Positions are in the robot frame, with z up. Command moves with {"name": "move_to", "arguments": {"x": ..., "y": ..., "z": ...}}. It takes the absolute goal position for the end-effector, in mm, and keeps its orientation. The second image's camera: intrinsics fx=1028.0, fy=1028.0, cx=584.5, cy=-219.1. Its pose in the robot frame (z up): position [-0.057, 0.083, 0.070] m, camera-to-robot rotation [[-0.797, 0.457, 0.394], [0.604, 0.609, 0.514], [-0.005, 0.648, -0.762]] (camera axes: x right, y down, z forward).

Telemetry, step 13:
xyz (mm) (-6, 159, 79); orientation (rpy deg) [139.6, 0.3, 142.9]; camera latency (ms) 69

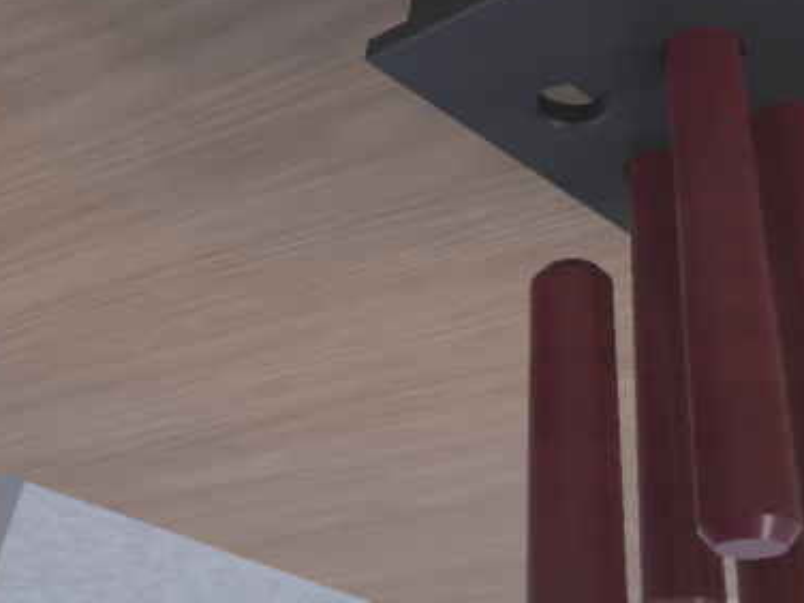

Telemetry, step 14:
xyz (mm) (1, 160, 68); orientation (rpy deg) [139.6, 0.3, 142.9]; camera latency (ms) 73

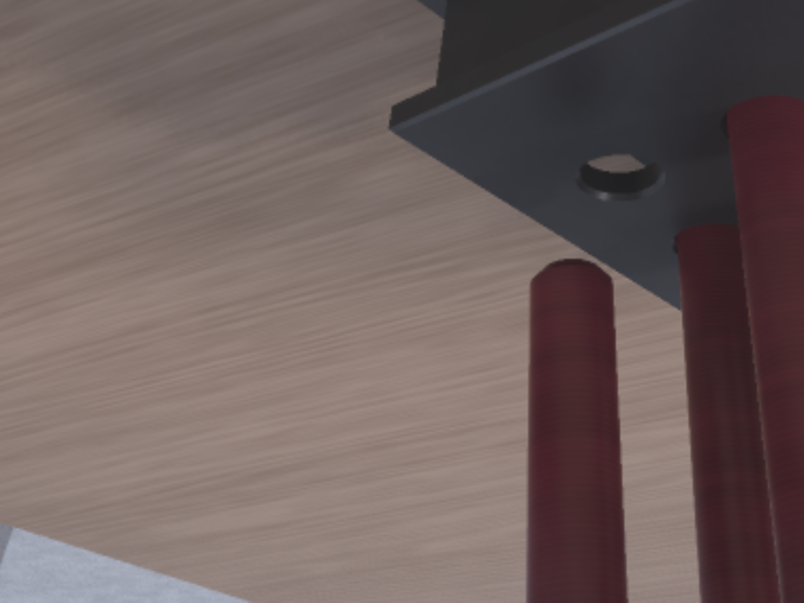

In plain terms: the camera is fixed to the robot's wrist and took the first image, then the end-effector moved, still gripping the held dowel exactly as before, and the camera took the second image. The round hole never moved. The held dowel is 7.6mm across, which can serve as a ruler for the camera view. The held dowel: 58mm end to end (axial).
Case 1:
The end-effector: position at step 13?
(-6, 159, 79)
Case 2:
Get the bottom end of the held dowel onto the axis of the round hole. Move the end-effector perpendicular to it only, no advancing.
{"name": "move_to", "arguments": {"x": -3, "y": 163, "z": 68}}
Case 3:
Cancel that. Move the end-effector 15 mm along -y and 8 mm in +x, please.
{"name": "move_to", "arguments": {"x": 9, "y": 145, "z": 68}}
